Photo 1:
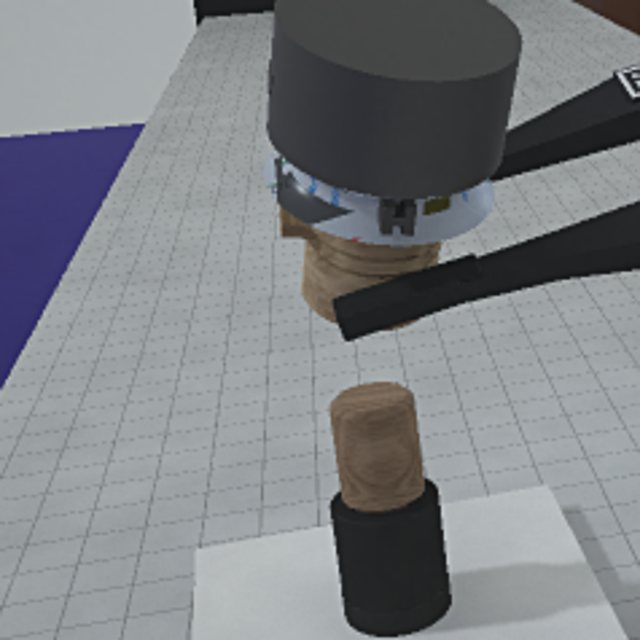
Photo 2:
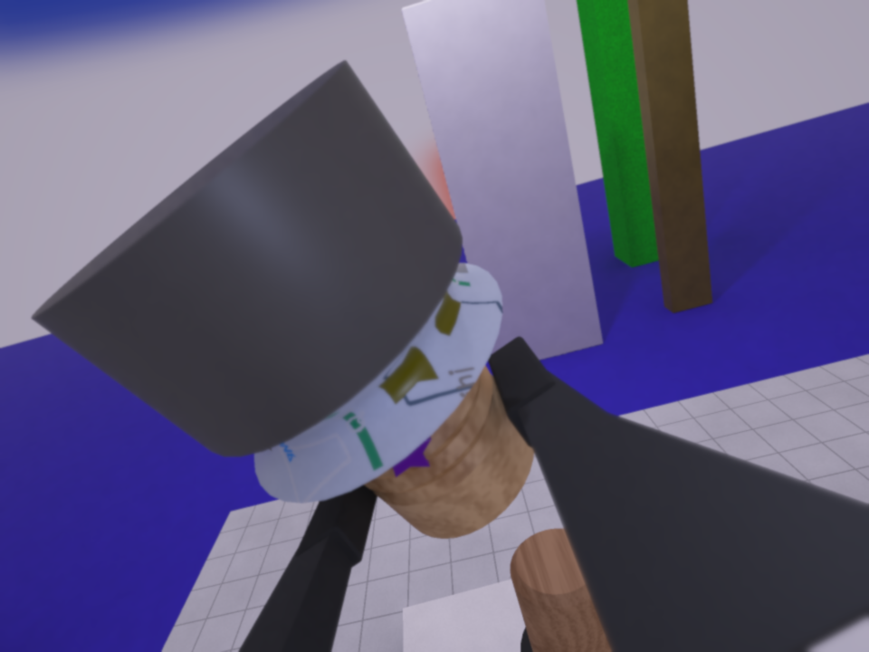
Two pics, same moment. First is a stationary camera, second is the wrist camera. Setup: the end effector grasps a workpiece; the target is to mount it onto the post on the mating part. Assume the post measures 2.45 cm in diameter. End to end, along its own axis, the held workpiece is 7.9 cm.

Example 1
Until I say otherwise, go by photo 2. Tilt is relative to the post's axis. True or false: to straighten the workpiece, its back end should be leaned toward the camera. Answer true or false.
false
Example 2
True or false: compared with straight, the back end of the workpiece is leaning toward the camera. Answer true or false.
true
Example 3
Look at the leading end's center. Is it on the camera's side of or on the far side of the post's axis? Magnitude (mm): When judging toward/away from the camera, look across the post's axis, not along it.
Camera's side, 2.1 mm
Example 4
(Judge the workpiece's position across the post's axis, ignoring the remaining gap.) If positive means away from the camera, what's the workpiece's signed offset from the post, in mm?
-2.1 mm
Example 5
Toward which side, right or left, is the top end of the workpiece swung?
left
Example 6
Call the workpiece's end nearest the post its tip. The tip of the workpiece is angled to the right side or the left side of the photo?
It is angled to the right side.
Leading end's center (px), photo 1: [367, 292]
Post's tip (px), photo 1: [371, 396]
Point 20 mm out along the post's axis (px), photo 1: [362, 331]
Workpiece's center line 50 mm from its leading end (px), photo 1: [387, 130]
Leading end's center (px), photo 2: [465, 465]
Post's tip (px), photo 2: [555, 559]
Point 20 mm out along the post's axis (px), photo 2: [540, 498]
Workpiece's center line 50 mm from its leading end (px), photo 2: [320, 312]
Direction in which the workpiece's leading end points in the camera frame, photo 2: [0.55, 0.68, 0.49]
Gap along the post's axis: 36.3 mm
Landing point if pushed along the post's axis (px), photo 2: [500, 580]
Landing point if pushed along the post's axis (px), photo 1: [383, 415]
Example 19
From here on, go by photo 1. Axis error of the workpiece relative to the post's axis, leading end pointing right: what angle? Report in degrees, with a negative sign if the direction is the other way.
-11
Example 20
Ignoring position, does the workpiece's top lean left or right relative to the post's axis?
Right
